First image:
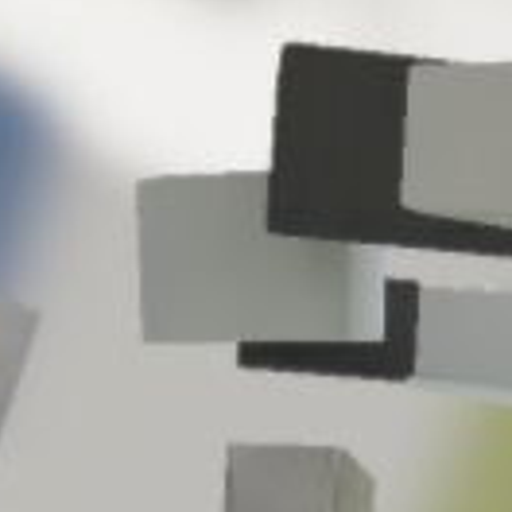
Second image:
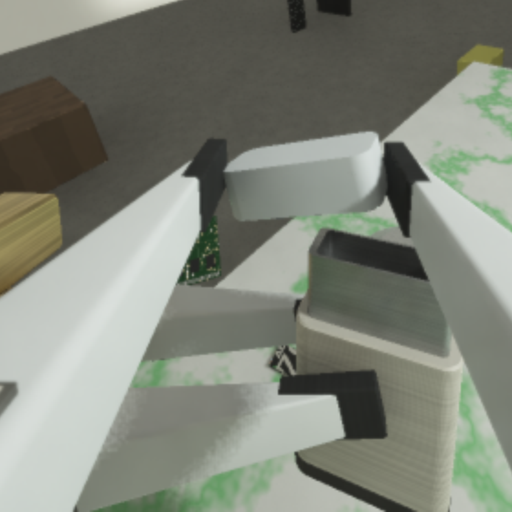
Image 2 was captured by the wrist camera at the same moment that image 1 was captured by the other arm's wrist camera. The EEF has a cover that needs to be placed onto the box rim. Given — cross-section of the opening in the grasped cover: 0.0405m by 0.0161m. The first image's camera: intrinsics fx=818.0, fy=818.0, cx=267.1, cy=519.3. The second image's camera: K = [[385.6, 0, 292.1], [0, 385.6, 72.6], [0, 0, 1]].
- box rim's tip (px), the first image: (311, 464)
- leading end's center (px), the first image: (281, 341)
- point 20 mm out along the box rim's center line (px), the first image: (320, 327)
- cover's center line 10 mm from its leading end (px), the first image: (281, 254)
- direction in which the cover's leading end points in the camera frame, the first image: [0.01, 0.98, 0.21]
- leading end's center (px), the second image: (310, 199)
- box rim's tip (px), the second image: (380, 254)
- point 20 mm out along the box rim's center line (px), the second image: (383, 188)
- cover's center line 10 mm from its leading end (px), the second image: (302, 167)
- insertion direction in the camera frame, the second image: [-0.01, 0.98, 0.17]
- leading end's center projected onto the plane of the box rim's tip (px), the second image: (309, 237)
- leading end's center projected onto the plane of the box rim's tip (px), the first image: (274, 442)

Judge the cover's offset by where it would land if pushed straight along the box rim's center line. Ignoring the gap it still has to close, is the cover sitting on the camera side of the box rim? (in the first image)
Yes

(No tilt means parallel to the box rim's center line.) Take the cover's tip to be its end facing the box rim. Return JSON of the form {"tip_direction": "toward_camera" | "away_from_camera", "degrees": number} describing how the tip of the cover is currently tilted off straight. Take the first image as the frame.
{"tip_direction": "away_from_camera", "degrees": 15.1}

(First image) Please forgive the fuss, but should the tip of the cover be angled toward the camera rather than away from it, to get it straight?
Yes

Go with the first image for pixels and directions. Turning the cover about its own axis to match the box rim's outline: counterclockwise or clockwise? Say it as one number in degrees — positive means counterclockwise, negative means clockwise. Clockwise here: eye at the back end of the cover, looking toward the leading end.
-1.0

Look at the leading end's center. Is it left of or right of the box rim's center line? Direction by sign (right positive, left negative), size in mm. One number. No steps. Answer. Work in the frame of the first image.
-5.0

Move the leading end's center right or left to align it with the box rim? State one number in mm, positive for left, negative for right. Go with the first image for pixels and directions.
-5.0

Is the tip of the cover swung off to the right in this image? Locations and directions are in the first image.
Yes.

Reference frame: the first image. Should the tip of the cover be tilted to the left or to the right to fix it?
The tip should be tilted to the left.

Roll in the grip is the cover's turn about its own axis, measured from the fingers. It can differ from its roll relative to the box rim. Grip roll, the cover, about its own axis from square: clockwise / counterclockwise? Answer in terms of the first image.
clockwise

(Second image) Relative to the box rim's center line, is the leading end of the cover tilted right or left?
right

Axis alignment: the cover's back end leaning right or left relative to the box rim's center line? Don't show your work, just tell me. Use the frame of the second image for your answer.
left
